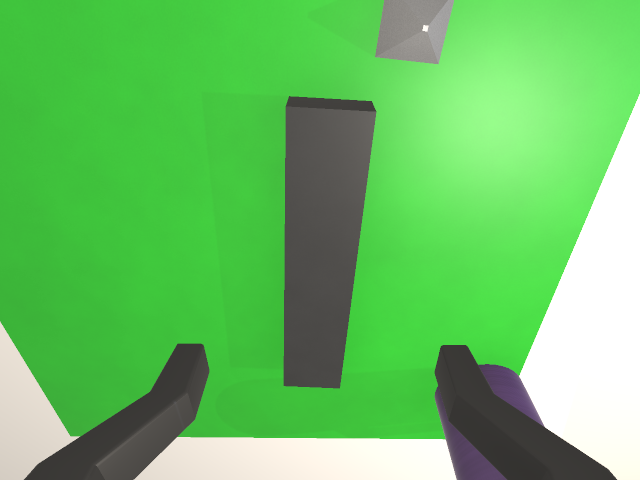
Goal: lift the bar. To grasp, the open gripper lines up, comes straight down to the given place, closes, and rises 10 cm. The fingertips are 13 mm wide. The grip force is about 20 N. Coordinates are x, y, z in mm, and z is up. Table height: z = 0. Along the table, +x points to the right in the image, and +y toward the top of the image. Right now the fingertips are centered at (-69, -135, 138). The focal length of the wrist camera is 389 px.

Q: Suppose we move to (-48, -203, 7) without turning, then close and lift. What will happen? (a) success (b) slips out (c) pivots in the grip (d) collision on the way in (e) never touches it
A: d

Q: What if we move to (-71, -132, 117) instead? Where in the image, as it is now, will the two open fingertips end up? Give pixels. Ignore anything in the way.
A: (214, 303) and (417, 304)

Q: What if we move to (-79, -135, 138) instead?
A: (173, 358) and (403, 359)
